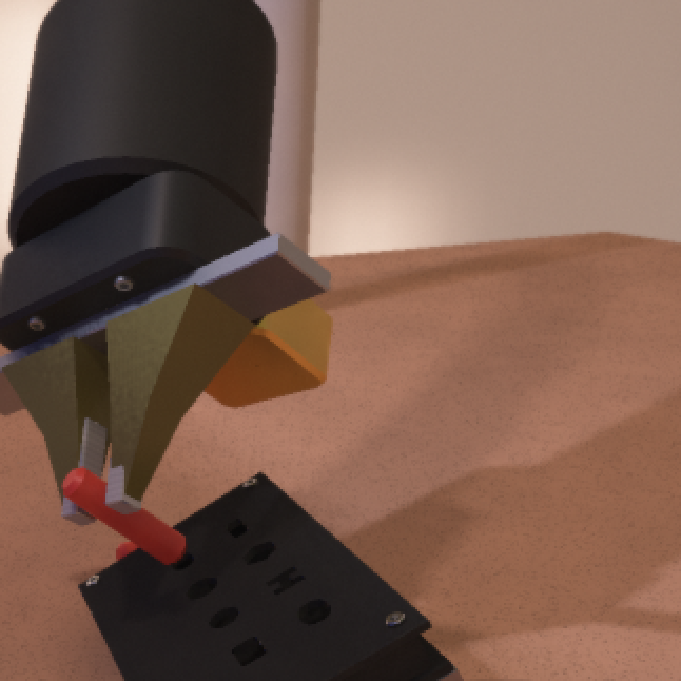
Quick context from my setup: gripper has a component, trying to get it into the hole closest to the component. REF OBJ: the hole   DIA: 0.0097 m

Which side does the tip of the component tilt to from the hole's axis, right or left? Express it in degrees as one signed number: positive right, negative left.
22
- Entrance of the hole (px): [201, 588]
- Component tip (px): [178, 553]
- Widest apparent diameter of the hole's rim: 34 px
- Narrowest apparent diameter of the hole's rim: 16 px
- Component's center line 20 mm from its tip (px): [124, 516]
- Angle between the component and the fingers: 75°
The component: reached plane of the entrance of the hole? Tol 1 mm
No
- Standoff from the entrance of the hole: 13.7 mm
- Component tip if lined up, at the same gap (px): [179, 551]
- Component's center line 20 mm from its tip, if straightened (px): [144, 497]
